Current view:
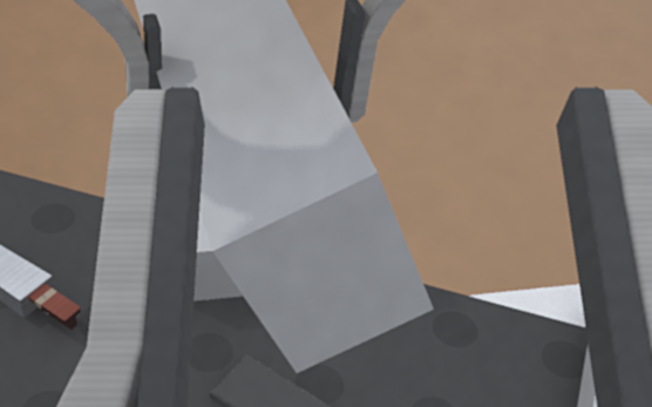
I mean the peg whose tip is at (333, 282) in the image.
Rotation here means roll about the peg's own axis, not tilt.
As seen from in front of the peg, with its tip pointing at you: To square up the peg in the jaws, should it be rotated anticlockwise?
no
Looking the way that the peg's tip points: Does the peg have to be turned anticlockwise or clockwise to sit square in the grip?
anticlockwise
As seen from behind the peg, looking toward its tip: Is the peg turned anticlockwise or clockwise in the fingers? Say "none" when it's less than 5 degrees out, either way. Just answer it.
clockwise
